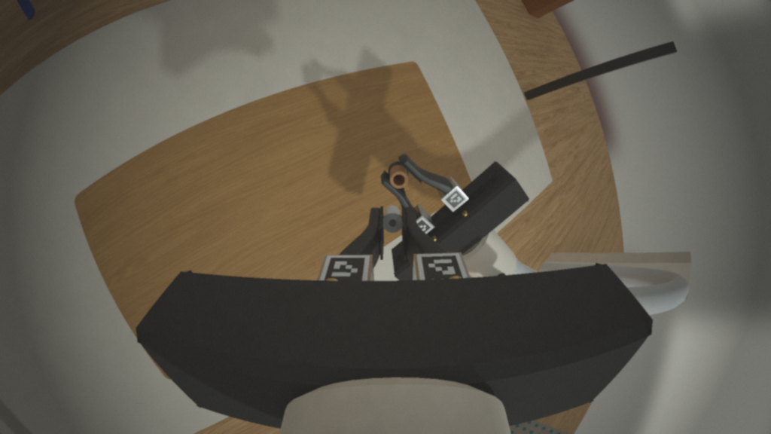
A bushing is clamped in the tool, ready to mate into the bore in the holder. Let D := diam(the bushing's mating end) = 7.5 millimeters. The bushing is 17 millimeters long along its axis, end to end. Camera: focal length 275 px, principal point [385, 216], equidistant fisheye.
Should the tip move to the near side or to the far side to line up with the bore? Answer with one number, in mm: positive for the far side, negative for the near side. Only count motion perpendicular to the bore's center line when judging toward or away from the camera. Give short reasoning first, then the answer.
Tip at [392, 212], bore at [398, 180]
Gap along the axis ≈ 58.3 mm
Pushed straight in, it lands at [391, 176]
Its miss has a component of 3.9 px to the near side
Scale that way ≈ 1.29 px/mm
Offset = 3.9 / 1.29 = 3.0 mm
=> 3.0
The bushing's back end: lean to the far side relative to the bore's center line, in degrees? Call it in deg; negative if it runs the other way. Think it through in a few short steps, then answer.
Tip at [392, 212]
10 mm back along its center line: [392, 218]
If it were straight, that would be at [392, 220]
The difference has a component of 2.5 px to the near side
At about 1.76 px/mm, that's 2.5 / 1.76 = 1.4 mm
Its back end leans asin(1.4 / 10) = 8° that way, so its tip points to the far side
=> -8
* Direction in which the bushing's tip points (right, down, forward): [0.02, -0.33, 0.94]
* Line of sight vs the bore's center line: 20°
